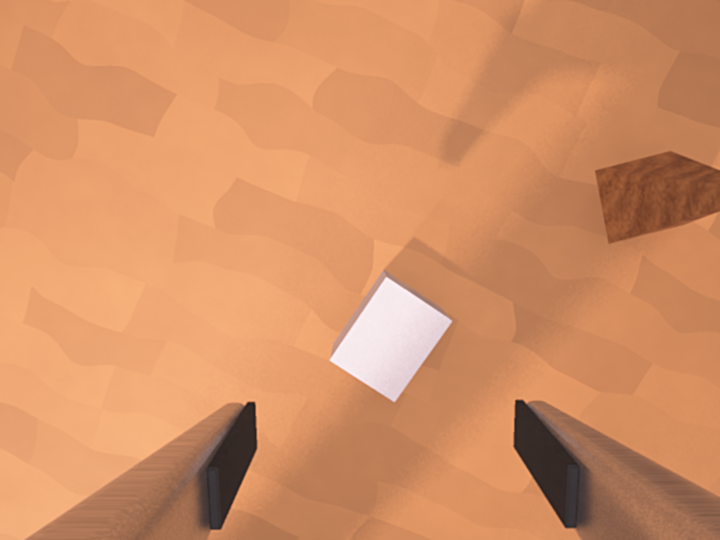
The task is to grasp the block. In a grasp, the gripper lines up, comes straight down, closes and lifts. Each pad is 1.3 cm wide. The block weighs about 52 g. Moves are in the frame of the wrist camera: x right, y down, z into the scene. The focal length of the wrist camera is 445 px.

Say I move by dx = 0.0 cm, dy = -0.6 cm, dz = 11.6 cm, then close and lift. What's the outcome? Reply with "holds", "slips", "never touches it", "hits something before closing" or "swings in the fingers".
hits something before closing

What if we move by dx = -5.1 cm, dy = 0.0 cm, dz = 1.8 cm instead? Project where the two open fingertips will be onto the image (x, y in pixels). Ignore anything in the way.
(100, 403) and (321, 401)

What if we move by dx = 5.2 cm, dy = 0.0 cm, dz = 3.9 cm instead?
(434, 385) and (625, 383)

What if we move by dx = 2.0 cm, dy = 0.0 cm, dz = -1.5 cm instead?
(328, 448) and (623, 446)

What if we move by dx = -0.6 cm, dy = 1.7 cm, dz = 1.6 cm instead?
(248, 464) and (474, 462)

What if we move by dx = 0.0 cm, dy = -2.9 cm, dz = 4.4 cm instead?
(285, 299) and (470, 297)

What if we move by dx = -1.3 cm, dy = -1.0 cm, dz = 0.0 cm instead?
(207, 384) and (464, 382)

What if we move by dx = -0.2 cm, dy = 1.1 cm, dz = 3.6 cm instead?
(276, 420) and (471, 419)

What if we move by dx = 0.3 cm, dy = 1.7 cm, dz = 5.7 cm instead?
(299, 417) and (470, 416)
